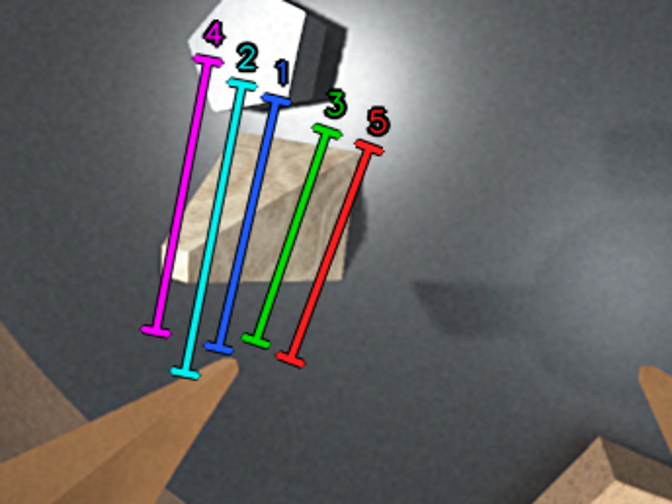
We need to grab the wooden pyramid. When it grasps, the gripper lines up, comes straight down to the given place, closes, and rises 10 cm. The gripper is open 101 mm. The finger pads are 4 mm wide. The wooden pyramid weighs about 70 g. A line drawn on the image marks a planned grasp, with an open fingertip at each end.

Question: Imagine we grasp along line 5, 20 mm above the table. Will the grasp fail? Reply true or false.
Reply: true
